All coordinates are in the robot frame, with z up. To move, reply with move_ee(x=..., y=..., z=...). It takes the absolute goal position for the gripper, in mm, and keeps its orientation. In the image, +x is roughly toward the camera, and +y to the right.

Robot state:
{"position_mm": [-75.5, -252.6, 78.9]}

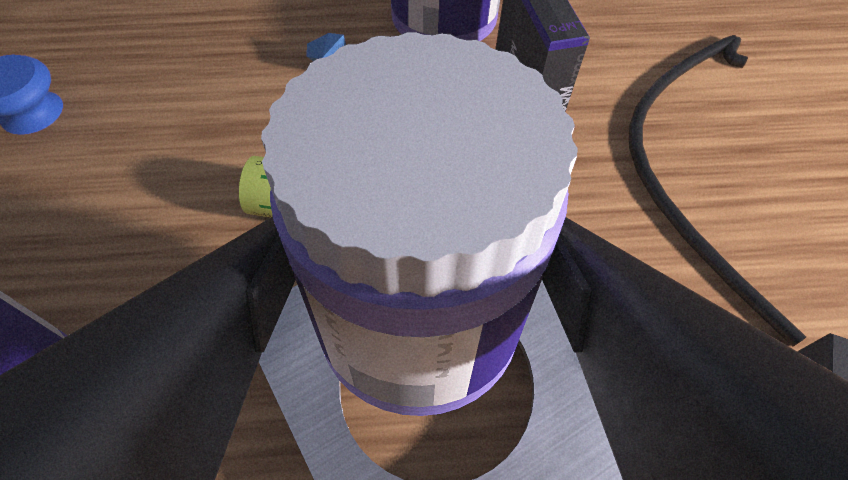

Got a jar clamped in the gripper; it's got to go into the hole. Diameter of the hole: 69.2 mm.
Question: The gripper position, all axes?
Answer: [-75.5, -252.6, 78.9]
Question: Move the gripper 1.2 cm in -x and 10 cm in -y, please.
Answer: move_ee(x=-87.5, y=-352.6, z=78.9)
